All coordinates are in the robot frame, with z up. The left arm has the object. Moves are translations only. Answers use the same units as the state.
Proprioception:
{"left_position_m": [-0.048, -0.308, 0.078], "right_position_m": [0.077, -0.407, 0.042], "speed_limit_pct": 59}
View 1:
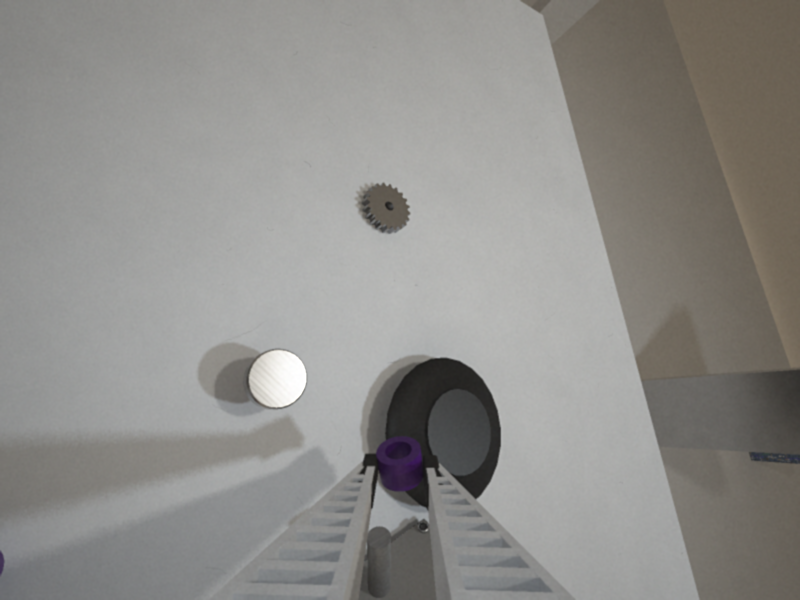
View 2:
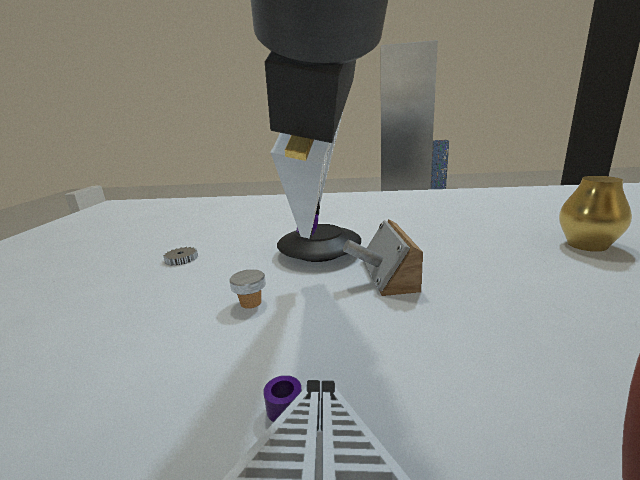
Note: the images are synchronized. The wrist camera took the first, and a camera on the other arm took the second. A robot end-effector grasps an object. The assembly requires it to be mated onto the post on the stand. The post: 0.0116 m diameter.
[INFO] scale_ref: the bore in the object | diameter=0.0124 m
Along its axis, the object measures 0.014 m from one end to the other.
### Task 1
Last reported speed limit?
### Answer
59%
